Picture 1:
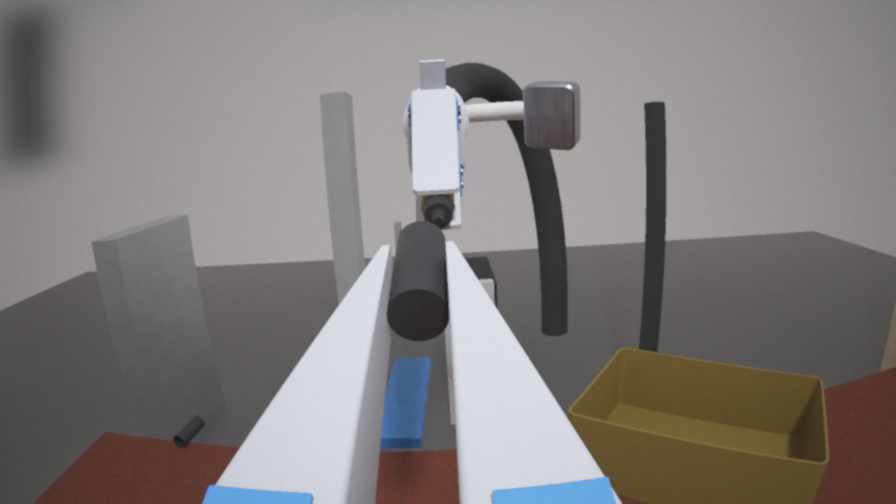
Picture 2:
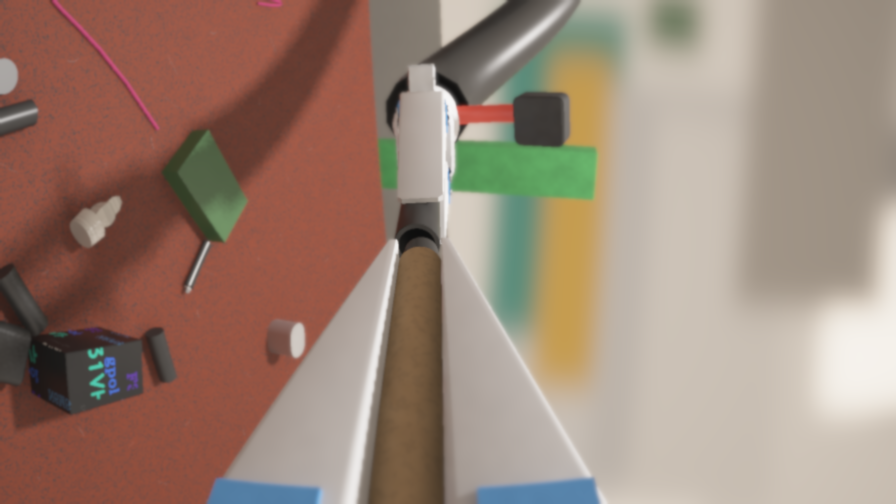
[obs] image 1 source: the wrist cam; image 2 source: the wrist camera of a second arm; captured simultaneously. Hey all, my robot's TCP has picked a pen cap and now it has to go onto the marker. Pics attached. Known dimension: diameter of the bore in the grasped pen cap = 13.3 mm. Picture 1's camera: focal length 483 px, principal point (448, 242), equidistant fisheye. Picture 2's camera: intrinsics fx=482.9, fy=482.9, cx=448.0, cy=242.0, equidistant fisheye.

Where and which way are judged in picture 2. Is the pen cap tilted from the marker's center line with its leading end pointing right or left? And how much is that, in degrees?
0°
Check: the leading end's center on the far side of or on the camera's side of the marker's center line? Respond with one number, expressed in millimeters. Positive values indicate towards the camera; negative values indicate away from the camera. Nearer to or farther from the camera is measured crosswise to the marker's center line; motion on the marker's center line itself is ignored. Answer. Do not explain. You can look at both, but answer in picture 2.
-6.3
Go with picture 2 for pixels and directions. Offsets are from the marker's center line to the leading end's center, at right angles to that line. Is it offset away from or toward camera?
Away
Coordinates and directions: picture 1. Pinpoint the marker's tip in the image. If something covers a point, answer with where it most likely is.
(438, 222)
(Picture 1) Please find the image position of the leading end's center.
(421, 242)
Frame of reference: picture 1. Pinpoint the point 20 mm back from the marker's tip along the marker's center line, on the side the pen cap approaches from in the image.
(438, 246)
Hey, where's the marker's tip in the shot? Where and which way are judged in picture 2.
(421, 244)
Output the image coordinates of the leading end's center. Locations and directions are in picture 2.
(416, 244)
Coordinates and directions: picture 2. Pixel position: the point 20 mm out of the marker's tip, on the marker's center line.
(423, 219)
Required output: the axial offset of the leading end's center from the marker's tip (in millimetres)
11.6 mm
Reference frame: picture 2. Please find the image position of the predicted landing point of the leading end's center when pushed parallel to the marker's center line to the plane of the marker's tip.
(415, 260)
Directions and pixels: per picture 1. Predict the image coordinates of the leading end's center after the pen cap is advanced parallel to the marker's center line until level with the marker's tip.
(422, 229)
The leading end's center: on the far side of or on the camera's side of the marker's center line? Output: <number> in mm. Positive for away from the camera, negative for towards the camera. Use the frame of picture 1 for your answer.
2.9
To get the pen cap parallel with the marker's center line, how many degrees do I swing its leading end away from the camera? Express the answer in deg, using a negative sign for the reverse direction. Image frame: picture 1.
0
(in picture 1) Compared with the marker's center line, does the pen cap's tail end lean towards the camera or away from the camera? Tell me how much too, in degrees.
0°
